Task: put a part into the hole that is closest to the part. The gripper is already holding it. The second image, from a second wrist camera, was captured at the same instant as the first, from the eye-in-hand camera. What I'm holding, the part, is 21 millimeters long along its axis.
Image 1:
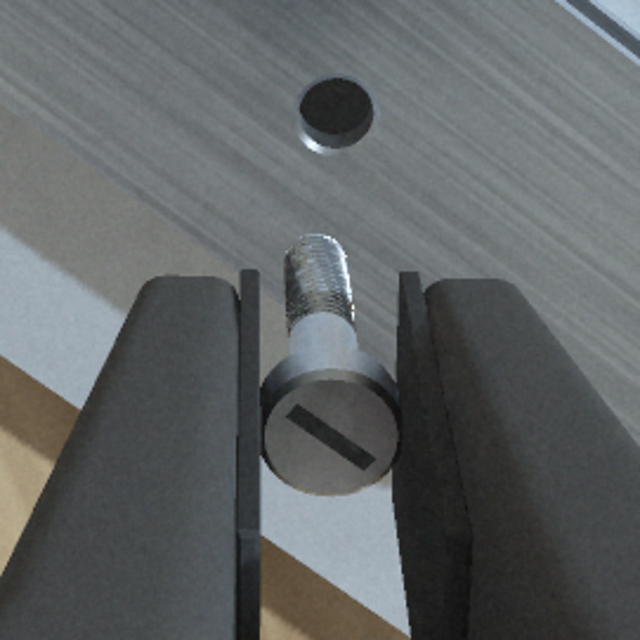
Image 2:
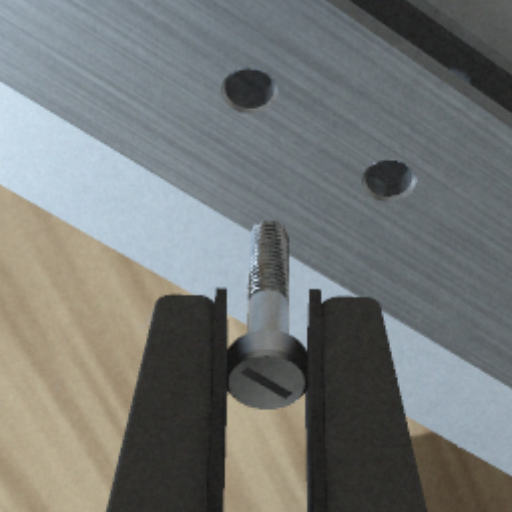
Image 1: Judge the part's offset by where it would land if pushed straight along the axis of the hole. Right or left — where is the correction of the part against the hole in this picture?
Right

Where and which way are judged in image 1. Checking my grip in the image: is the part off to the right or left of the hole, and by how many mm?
Left, 2.4 mm
